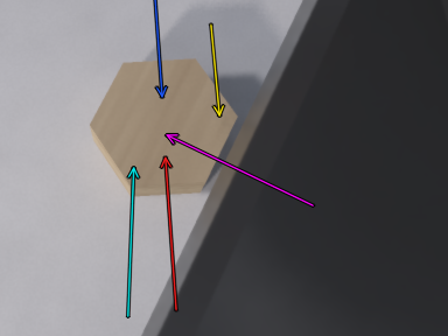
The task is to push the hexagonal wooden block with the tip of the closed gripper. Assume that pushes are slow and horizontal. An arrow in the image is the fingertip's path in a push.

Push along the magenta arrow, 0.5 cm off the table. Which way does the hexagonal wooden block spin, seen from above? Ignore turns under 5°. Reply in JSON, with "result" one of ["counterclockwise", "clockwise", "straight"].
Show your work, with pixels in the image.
The push goes from [313, 205] to [167, 135].
In the image, it goes mostly left.
The center of mass is at [162, 129].
The push's line passes through the center of mass.
Pushing left, through the center of mass, slides it with almost no turn.
Answer: {"result": "straight"}
